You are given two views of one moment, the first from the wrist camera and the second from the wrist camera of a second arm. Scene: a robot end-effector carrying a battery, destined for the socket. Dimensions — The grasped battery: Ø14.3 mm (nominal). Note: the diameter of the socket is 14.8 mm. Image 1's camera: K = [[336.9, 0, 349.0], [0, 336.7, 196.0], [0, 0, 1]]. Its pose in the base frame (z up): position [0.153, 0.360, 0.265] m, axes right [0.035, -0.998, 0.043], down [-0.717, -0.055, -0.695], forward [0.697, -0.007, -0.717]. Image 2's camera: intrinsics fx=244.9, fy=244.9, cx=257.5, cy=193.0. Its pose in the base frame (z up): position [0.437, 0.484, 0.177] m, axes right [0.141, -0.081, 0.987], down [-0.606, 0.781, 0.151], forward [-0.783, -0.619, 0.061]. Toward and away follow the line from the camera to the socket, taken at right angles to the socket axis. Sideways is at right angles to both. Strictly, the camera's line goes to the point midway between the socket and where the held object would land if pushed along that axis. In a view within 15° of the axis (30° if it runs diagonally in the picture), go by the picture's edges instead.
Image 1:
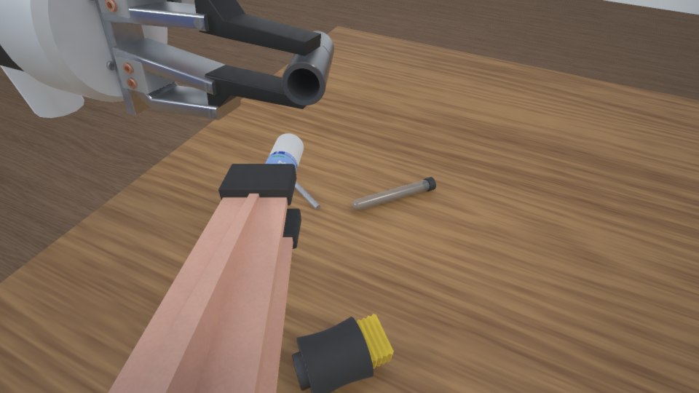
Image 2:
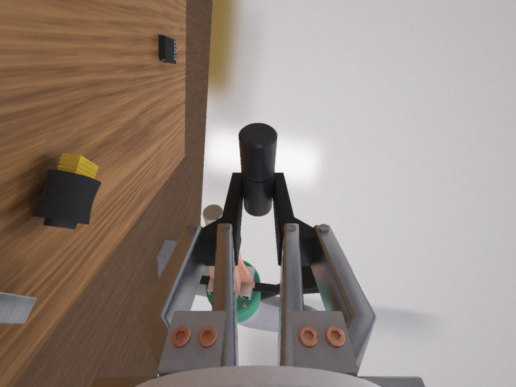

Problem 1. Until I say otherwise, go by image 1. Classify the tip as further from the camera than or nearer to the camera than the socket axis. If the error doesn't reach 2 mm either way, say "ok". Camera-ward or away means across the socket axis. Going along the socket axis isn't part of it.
Further
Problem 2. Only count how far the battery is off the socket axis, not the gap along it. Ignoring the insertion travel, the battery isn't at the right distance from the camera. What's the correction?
Bring it closer to the camera.
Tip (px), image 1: [290, 145]
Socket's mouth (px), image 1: [303, 84]
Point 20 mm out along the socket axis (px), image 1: [296, 101]
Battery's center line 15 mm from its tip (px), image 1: [283, 161]
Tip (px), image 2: [212, 212]
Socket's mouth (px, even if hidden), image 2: [258, 204]
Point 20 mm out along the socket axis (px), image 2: [258, 220]
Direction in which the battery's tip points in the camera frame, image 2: [-0.01, -0.65, -0.76]
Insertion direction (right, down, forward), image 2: [0.00, -0.62, -0.78]
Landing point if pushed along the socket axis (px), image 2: [212, 211]
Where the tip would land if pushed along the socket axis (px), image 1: [290, 144]
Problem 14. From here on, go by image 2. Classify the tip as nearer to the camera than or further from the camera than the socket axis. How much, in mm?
Nearer, 0.2 mm
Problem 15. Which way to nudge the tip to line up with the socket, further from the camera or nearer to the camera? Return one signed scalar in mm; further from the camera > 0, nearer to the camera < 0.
0.2
